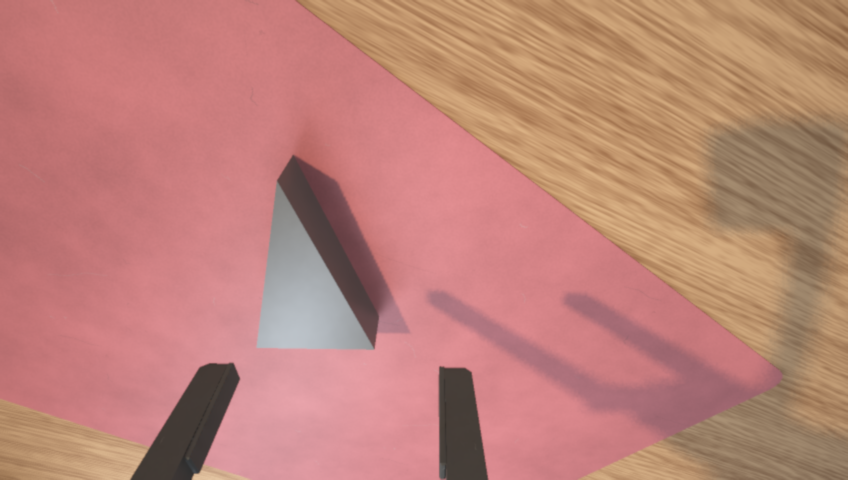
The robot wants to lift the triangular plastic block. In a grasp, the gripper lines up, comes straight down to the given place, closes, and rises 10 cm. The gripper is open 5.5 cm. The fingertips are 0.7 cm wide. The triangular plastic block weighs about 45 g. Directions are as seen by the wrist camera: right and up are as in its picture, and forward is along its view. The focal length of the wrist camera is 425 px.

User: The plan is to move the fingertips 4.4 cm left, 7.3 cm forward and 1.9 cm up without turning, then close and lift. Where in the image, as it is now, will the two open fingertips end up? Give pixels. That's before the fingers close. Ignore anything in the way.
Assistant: (211, 278) and (334, 279)

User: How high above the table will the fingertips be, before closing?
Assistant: 0.8 cm

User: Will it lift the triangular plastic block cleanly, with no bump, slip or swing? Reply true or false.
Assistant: false
